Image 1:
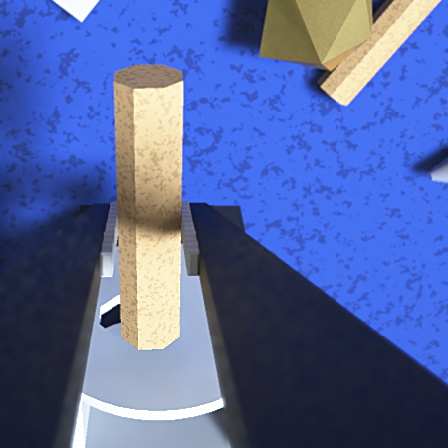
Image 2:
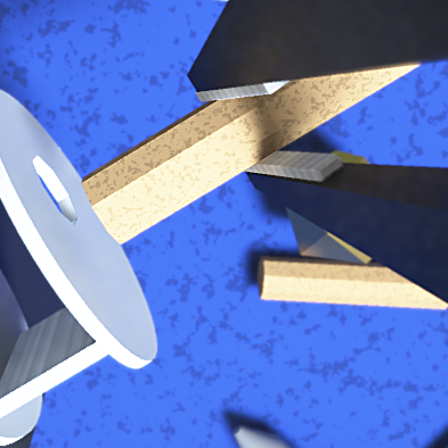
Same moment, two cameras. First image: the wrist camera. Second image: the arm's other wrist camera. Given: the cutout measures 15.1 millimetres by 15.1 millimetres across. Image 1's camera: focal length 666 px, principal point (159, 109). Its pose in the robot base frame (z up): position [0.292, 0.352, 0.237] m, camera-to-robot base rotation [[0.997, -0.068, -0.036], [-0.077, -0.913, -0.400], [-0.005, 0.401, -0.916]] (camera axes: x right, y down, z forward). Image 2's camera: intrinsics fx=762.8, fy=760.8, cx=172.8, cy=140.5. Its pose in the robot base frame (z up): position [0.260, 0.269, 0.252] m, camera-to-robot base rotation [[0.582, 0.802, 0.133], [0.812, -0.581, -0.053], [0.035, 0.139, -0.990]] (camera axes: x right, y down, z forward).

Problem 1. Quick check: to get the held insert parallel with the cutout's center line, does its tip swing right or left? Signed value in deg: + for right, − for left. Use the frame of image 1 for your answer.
0
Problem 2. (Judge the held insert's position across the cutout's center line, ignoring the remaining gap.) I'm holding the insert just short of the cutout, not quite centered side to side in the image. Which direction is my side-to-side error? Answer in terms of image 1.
Rightward.
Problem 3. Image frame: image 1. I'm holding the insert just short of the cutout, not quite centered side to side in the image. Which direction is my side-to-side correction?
Leftward.
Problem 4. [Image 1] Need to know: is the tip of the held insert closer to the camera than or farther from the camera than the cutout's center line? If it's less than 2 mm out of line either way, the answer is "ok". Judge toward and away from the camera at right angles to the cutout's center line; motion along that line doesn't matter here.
closer
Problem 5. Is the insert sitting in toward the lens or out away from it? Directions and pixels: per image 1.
in
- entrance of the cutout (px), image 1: (128, 314)
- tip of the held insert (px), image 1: (150, 328)
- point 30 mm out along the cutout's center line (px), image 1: (126, 214)
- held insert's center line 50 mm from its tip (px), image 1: (149, 133)
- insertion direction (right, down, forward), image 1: [0.00, 0.92, 0.40]
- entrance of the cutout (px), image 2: (55, 190)
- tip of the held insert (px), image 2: (101, 210)
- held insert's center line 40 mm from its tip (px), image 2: (292, 95)
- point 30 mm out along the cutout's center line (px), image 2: (185, 111)
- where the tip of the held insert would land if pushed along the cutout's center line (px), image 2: (64, 232)
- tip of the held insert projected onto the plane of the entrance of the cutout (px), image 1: (150, 355)
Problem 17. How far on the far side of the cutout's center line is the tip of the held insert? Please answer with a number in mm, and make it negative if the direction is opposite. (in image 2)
-13.1
